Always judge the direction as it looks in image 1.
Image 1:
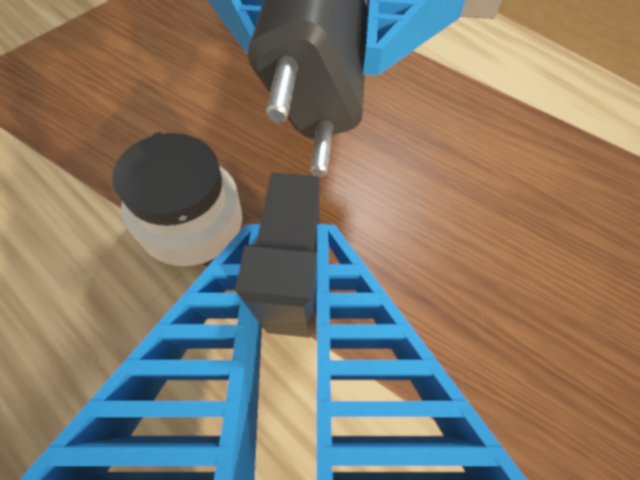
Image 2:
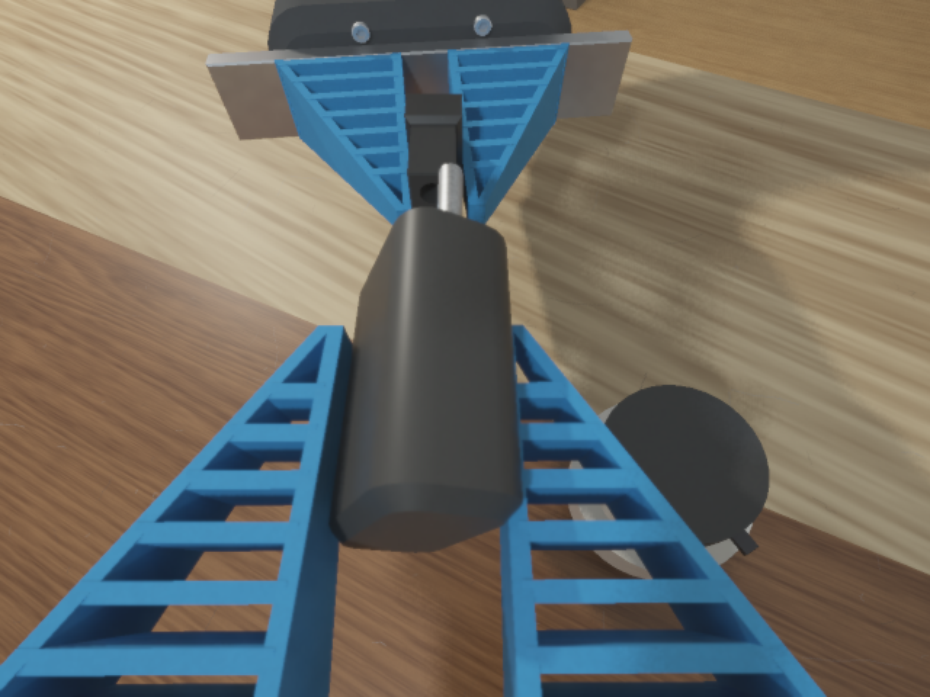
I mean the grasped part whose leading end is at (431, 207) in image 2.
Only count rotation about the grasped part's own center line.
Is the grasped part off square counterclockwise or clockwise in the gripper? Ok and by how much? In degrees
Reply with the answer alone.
counterclockwise, 26 degrees
